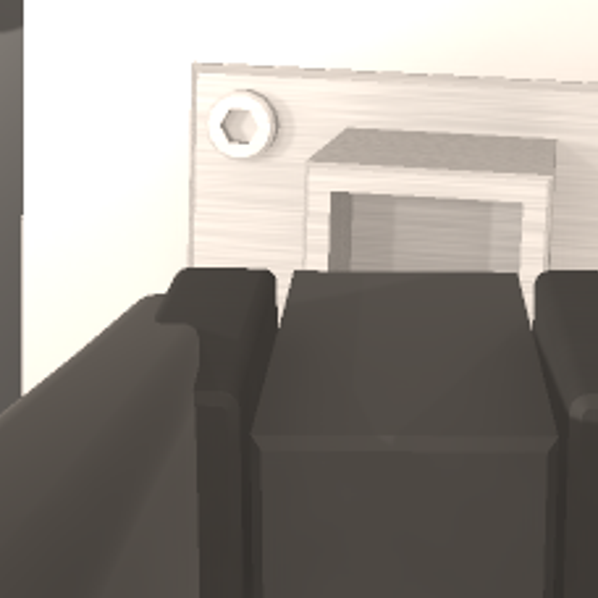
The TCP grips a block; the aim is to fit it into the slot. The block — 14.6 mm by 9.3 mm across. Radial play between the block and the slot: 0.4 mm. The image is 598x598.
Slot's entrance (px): [423, 258]
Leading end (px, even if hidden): [405, 336]
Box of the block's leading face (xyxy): [302, 276, 508, 394]
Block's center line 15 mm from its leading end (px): [404, 428]
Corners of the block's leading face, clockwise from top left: [302, 276], [508, 277], [505, 394], [303, 393]
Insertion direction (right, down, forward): [0.12, -0.13, 0.98]
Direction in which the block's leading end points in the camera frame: [0.00, -0.20, 0.98]
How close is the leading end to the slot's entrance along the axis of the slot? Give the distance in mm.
Unclear from nearly end-on: probably 16 to 29 mm. A side view would help.
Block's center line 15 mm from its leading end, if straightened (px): [373, 409]
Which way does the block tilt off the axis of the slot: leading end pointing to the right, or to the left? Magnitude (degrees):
Left, 7°
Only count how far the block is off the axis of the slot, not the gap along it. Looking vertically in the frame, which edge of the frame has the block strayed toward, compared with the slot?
The bottom edge
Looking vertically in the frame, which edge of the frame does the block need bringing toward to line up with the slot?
The top edge
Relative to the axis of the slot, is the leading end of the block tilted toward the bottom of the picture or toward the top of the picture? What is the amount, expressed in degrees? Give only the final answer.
Up, 4°
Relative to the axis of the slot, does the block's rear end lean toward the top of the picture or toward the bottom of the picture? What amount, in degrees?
Down, 4°
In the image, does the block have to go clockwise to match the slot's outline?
Yes.
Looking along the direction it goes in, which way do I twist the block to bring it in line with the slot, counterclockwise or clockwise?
Twist it 2° clockwise.
